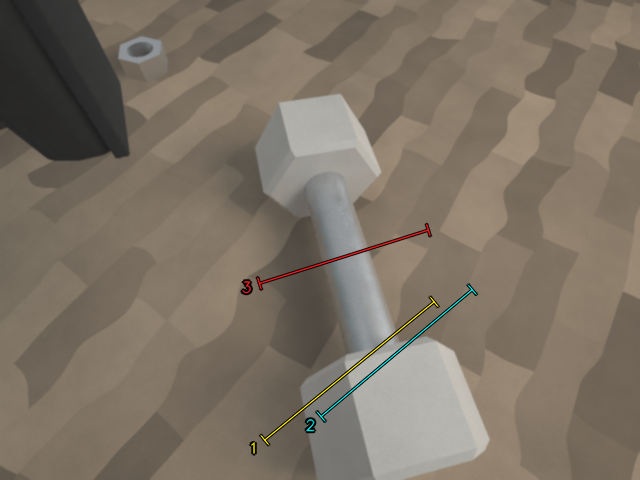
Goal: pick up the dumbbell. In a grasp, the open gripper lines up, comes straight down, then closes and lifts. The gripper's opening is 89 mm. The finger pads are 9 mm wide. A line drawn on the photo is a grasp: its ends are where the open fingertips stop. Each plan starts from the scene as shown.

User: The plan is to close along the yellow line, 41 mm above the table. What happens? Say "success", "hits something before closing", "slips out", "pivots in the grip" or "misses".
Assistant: slips out

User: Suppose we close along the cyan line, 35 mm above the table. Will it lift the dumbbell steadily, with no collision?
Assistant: No.
